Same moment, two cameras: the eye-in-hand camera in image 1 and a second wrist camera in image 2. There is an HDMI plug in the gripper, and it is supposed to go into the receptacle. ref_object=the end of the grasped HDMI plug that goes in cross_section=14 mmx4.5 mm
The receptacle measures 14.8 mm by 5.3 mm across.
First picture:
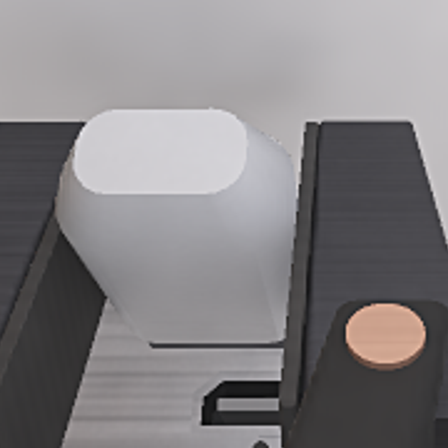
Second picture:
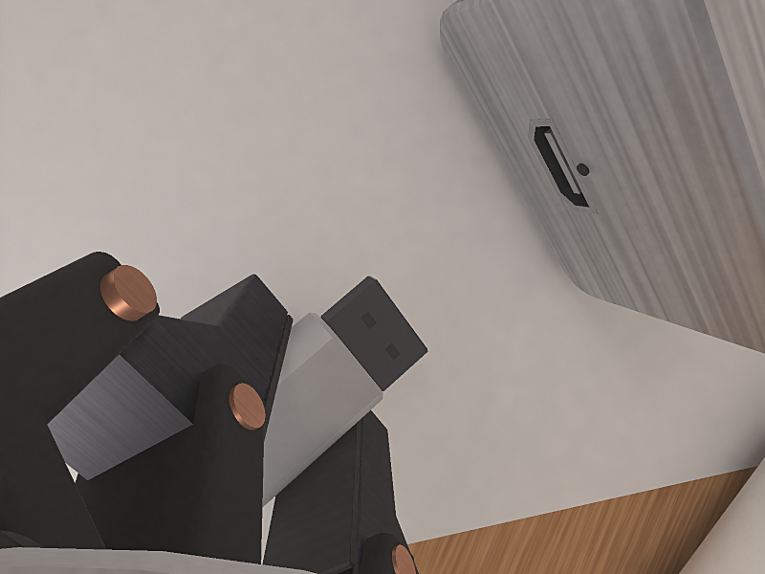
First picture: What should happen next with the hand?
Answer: It's lined up and straight, so slide it straight in.
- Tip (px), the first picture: (229, 324)
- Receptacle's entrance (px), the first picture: (263, 402)
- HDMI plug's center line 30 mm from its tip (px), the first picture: (179, 197)
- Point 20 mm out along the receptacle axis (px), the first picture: (246, 359)
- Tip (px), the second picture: (397, 311)
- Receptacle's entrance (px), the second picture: (558, 167)
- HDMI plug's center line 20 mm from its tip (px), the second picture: (288, 406)
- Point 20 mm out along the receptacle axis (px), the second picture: (464, 250)
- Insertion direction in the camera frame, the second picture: [0.75, -0.64, 0.17]
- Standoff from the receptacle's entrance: 33.6 mm
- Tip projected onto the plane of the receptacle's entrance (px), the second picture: (560, 168)
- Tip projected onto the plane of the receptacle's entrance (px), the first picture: (262, 405)
